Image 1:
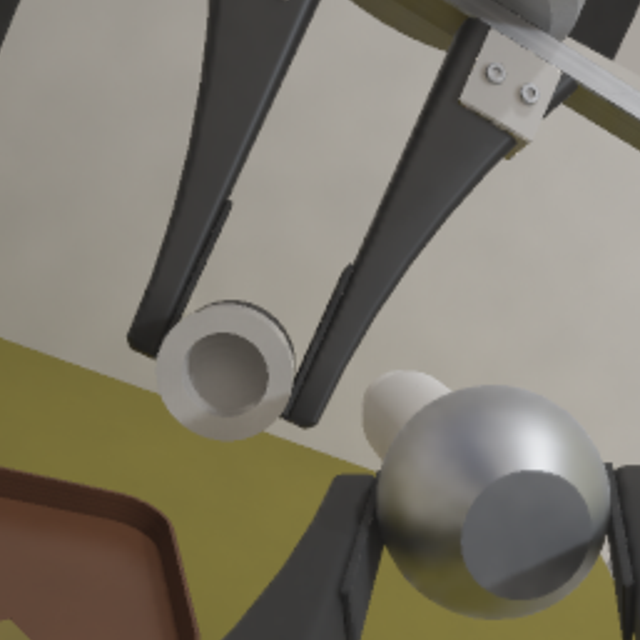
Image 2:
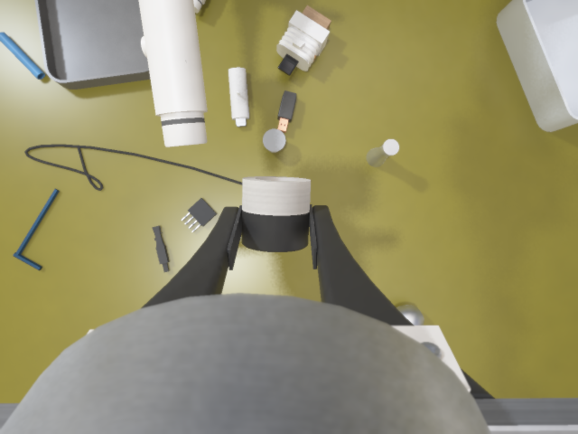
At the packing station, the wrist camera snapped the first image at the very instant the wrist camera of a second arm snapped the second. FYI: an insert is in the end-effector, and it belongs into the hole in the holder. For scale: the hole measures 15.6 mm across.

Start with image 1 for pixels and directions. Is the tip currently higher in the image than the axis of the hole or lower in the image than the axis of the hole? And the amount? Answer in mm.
5.2 mm lower
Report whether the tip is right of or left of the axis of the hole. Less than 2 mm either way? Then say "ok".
right
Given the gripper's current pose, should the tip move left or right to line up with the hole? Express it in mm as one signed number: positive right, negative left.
-30.9
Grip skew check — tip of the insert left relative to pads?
yes
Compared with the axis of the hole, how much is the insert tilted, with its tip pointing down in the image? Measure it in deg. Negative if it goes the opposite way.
-2
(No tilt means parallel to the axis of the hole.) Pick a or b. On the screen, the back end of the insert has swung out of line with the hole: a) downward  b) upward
a
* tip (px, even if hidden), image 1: [398, 407]
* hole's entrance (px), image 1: [225, 375]
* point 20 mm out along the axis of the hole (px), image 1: [215, 390]
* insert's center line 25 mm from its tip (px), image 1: [427, 436]
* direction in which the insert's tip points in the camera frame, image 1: [-0.29, -0.29, 0.91]
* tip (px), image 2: [186, 145]
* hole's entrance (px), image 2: [276, 179]
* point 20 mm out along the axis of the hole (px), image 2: [278, 121]
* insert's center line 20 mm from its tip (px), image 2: [177, 82]
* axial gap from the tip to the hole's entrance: 10.9 mm
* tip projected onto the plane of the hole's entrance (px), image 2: [186, 178]
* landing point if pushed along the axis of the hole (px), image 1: [394, 398]
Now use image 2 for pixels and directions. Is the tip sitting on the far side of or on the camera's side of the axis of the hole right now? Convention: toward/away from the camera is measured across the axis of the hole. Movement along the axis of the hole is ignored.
camera's side
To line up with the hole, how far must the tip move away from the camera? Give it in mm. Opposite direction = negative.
5.5
